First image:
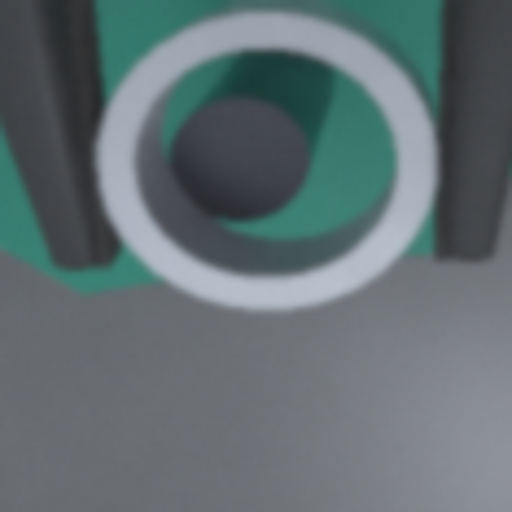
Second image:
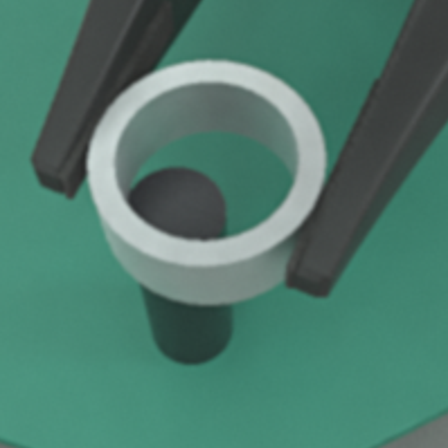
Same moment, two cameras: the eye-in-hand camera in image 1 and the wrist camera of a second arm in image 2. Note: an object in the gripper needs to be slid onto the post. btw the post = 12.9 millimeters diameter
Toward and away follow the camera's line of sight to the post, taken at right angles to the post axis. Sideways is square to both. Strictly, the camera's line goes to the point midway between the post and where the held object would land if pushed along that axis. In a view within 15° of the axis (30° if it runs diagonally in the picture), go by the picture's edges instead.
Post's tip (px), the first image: [238, 161]
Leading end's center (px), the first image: [281, 135]
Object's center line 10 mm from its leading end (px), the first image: [266, 161]
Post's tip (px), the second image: [174, 211]
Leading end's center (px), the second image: [212, 204]
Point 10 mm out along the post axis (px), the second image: [168, 173]
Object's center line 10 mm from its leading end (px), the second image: [207, 164]
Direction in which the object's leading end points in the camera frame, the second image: [0.01, 0.46, 0.89]
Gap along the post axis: 0 mm
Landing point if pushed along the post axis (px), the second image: [213, 206]
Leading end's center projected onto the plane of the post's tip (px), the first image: [282, 134]
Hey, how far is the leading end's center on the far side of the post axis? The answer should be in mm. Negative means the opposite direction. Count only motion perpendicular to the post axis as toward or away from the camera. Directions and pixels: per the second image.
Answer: 0
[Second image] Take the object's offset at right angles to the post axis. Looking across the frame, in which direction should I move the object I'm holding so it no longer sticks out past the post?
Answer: To the left.
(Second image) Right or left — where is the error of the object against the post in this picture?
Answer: Right
